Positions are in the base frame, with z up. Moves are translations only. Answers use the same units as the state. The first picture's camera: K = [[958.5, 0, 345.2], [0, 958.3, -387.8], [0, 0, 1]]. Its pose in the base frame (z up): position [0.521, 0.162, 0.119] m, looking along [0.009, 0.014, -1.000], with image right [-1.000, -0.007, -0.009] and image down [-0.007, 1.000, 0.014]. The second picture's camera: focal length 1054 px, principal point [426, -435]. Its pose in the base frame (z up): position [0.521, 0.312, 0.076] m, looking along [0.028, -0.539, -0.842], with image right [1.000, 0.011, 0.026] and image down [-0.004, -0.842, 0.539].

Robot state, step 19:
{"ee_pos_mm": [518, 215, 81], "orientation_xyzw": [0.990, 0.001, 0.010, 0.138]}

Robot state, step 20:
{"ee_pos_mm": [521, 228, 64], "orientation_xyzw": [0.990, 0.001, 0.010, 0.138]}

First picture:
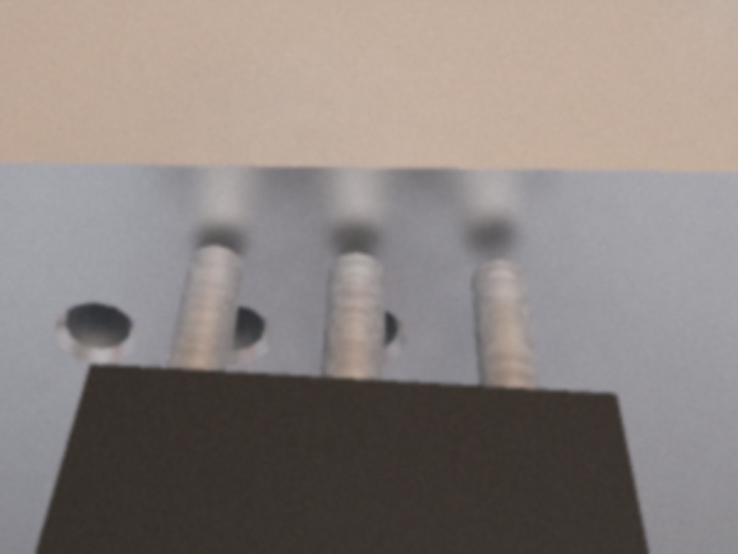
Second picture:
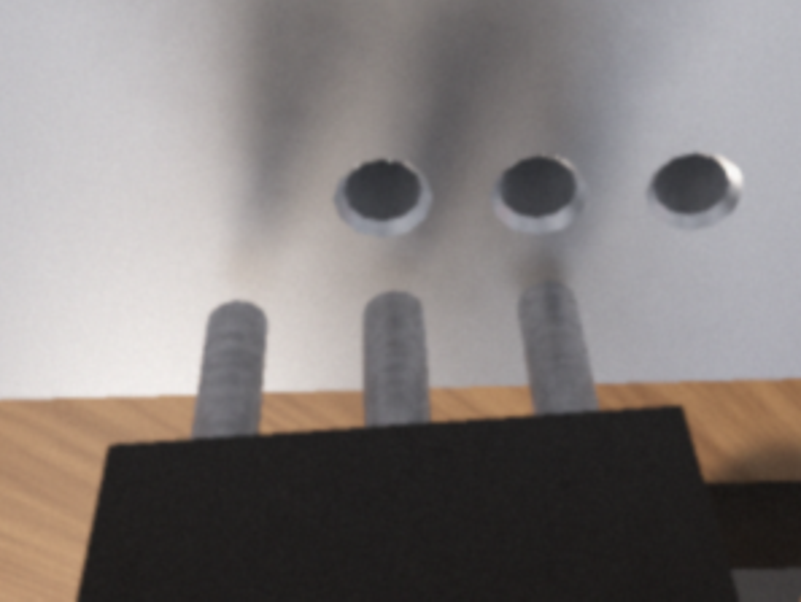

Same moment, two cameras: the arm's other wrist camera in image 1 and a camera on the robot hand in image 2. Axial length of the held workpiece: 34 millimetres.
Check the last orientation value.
[0.990, 0.001, 0.010, 0.138]
